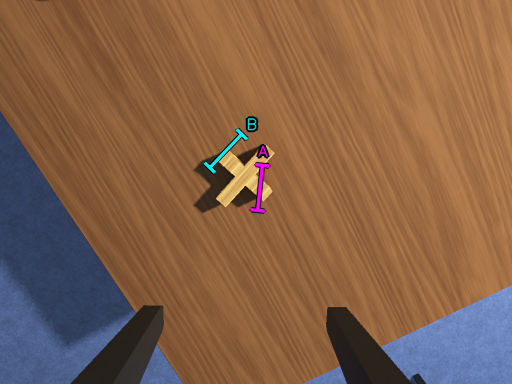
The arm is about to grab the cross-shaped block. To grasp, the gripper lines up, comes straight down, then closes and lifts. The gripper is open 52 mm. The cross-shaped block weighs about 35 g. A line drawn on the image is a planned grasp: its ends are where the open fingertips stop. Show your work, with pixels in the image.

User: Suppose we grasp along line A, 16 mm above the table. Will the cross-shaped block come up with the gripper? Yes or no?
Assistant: Open fingertips: (257, 210) and (262, 165)
Way in: a finger hits the cross-shaped block at (260, 161).
Answer: No
